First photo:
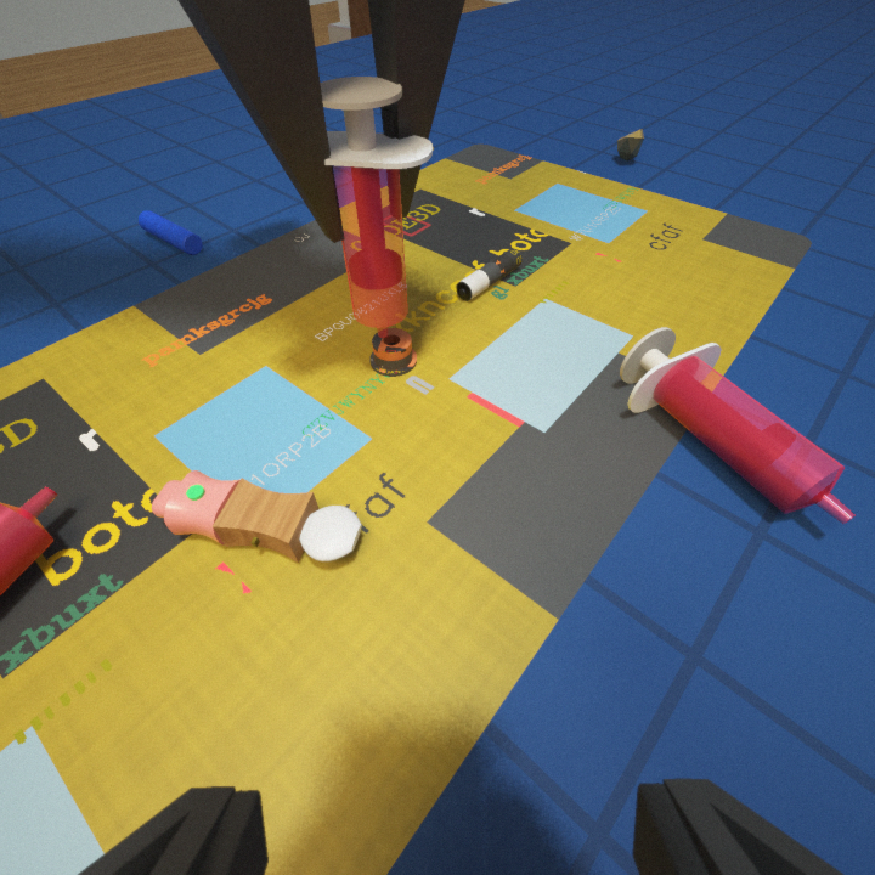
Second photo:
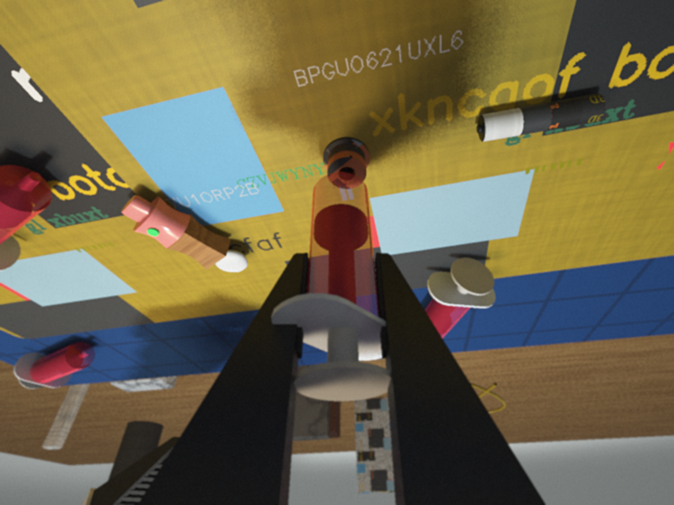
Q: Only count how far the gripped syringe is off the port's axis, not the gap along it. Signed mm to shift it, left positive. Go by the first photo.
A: -3 mm
